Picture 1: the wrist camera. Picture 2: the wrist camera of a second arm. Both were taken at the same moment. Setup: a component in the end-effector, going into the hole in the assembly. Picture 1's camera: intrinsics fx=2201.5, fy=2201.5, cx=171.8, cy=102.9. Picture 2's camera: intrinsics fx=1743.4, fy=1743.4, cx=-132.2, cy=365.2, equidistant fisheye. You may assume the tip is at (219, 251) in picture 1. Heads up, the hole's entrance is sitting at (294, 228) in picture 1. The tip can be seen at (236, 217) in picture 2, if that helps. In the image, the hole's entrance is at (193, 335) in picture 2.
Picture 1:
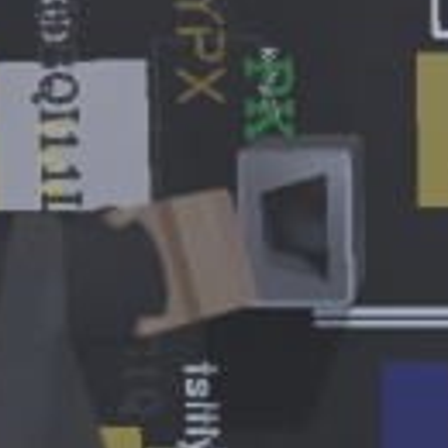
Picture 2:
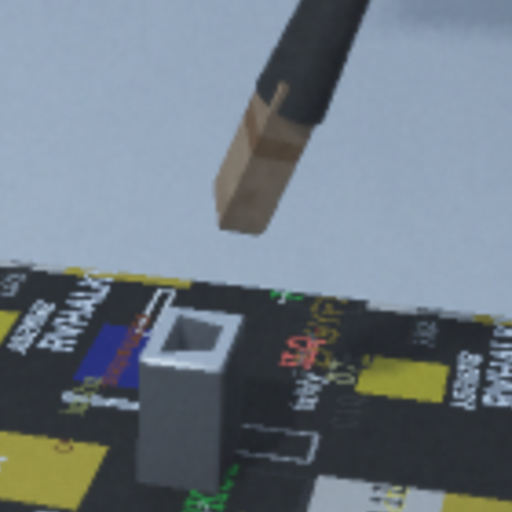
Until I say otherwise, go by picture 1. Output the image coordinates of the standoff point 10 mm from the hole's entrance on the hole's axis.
(281, 243)
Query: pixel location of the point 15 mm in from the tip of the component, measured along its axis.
(114, 277)
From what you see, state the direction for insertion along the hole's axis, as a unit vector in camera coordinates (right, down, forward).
[0.16, -0.06, 0.99]
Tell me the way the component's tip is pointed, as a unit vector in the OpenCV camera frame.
[0.51, -0.06, 0.86]
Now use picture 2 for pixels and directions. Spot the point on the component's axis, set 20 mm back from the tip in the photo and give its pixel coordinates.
(312, 51)
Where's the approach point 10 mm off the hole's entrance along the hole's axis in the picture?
(195, 250)
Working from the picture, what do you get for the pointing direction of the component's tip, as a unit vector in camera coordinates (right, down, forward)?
[-0.28, 0.77, 0.57]
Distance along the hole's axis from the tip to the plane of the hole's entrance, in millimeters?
14 mm
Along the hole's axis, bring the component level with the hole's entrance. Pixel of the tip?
(232, 340)
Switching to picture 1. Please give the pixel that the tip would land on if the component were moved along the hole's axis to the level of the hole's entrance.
(243, 229)
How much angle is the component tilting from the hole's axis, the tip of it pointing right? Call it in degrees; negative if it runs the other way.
21.4
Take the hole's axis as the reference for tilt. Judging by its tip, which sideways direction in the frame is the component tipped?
Right
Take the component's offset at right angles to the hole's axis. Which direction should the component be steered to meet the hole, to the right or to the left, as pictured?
It should be steered to the right.
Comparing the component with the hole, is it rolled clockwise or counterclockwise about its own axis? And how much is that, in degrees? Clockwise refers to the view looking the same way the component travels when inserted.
Counterclockwise, 16.4 degrees
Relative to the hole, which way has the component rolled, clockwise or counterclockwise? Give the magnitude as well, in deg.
Counterclockwise, 16.4 degrees
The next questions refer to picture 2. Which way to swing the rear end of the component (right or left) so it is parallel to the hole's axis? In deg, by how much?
Left, 21.0 degrees
